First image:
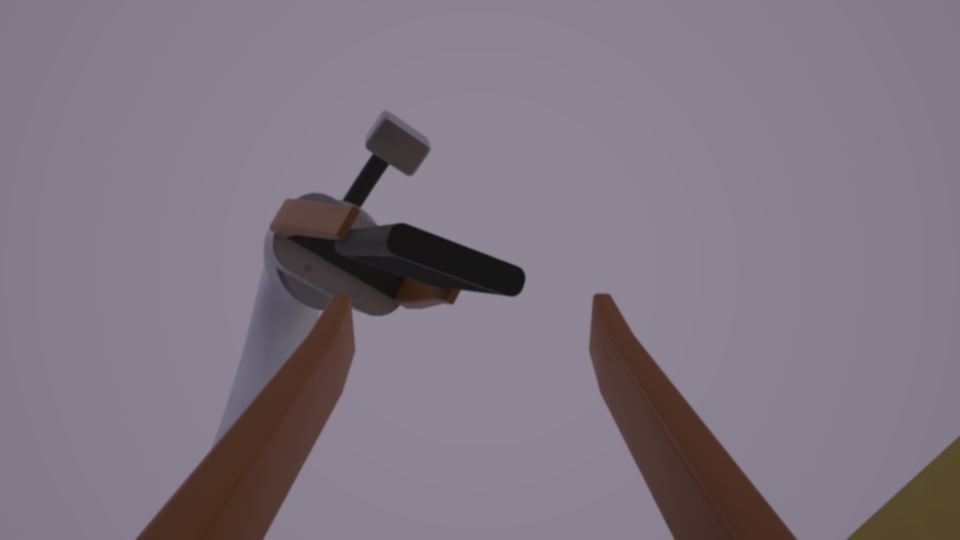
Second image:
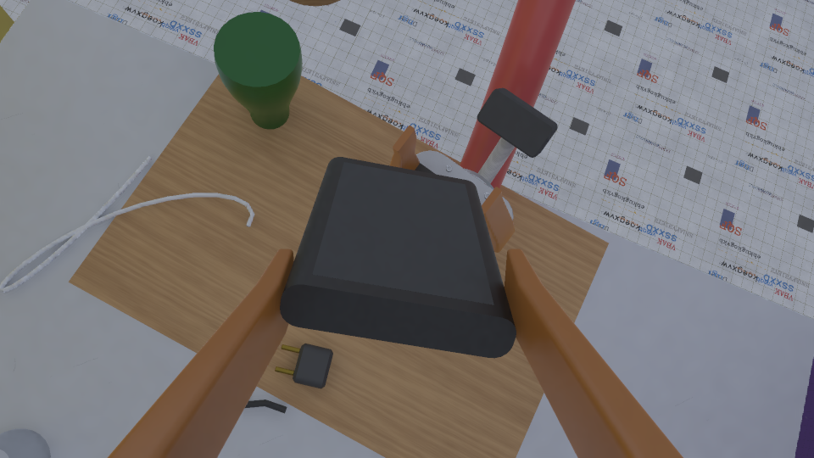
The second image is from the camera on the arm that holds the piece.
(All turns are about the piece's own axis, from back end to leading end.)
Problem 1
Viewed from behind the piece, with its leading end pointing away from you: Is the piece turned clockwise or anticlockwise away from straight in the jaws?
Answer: clockwise

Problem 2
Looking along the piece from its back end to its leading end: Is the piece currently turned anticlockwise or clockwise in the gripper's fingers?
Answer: clockwise

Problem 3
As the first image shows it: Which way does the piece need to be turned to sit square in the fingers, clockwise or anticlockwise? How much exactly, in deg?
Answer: clockwise, 11°
